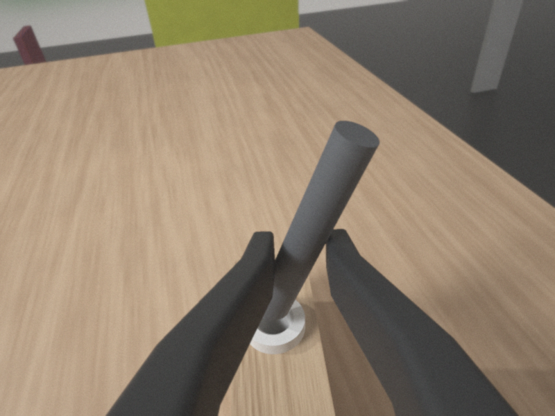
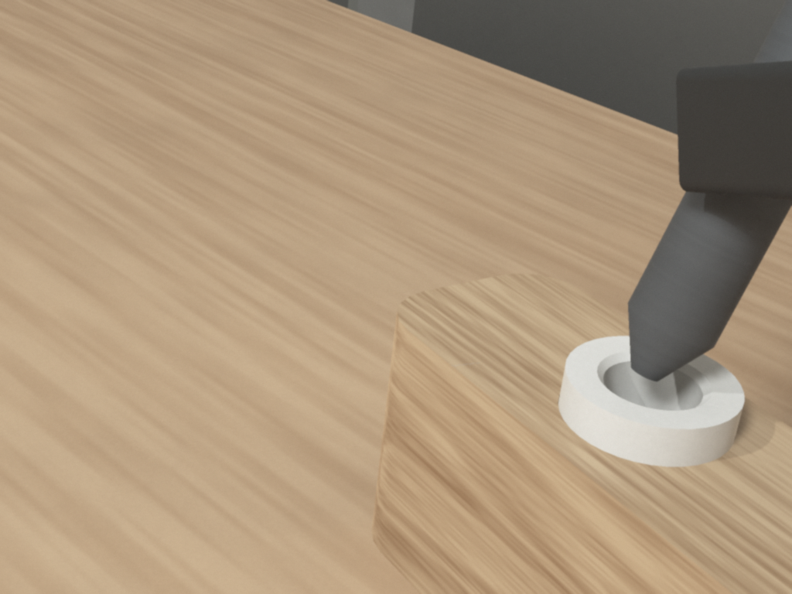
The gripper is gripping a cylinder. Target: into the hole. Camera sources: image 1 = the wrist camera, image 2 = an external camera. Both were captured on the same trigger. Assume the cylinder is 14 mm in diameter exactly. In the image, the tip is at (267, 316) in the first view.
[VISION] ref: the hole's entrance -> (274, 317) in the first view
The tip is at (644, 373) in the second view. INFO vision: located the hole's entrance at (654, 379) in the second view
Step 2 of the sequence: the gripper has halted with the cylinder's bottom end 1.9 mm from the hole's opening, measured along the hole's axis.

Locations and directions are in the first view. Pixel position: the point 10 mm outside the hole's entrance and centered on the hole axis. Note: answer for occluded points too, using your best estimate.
(272, 303)
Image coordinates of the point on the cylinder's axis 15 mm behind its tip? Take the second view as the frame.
(692, 284)
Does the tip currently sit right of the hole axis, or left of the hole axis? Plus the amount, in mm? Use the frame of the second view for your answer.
2 mm left
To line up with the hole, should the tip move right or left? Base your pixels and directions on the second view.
right
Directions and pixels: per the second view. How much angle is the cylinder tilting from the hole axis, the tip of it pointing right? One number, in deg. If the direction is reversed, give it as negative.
-15
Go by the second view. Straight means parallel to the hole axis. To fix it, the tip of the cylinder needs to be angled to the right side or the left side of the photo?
It needs to be angled to the right side.
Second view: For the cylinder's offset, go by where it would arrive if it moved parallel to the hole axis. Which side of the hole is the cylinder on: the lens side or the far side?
the lens side
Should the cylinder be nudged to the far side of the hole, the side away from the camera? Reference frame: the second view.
Yes
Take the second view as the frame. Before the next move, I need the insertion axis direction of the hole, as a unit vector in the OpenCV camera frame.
[-0.10, 0.89, 0.45]
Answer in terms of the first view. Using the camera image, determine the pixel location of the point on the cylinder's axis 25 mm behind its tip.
(285, 280)
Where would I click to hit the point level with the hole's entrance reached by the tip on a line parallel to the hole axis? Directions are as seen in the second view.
(642, 384)
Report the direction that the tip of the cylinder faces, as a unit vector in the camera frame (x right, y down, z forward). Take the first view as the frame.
[-0.30, 0.74, 0.61]
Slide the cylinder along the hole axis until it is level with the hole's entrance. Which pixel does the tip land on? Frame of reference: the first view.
(268, 319)
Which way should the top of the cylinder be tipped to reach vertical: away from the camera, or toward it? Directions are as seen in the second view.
toward
